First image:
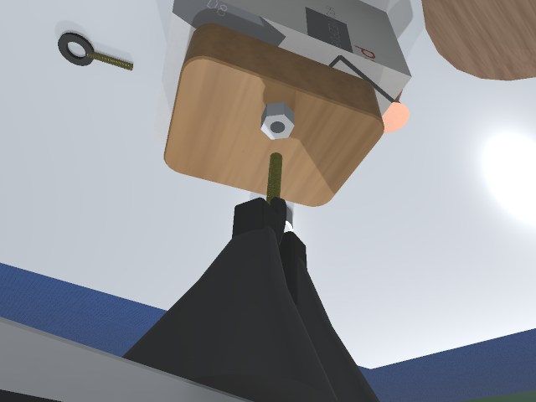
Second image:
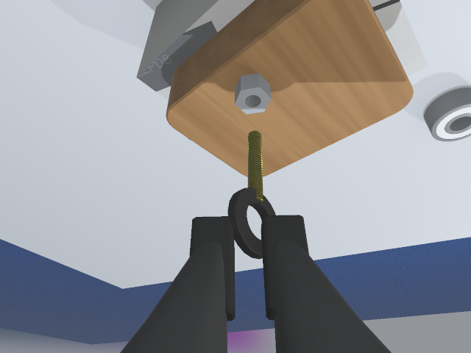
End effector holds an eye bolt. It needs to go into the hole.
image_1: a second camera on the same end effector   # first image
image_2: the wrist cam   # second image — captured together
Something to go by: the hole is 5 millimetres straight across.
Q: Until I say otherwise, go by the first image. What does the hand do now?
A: Tilt the eye bolt's back end 2 degrees to the right, pivoting on its leading end. Then slide it straight in.
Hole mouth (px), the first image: (277, 127)
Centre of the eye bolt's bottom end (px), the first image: (276, 156)
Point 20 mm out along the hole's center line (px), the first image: (276, 170)
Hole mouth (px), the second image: (252, 101)
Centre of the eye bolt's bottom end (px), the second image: (254, 134)
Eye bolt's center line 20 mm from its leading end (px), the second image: (255, 194)
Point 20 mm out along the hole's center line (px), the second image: (255, 150)
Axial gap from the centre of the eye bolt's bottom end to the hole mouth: 14 mm
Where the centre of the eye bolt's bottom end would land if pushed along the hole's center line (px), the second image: (253, 102)
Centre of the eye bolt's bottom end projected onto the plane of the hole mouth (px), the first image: (276, 128)

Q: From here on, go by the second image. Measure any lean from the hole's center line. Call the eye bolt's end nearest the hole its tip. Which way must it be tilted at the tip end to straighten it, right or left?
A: left

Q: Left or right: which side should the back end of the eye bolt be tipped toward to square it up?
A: Right
